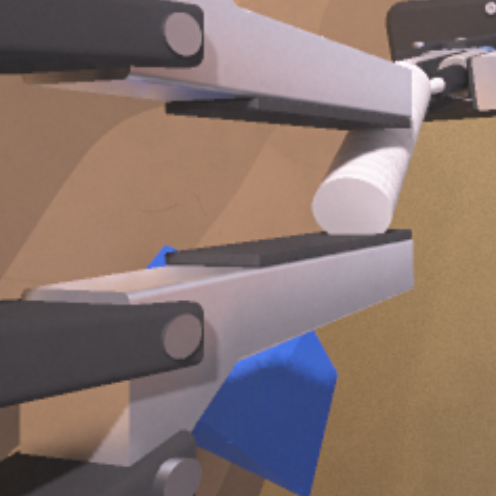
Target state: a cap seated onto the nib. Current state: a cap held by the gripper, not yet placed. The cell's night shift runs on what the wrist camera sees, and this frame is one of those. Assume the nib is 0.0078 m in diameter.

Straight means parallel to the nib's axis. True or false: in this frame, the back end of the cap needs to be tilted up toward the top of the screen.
True

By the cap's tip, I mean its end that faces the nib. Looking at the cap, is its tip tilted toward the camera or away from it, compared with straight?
away

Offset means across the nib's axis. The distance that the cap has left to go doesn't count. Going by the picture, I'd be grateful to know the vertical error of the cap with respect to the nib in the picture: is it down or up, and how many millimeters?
Up, 2 mm
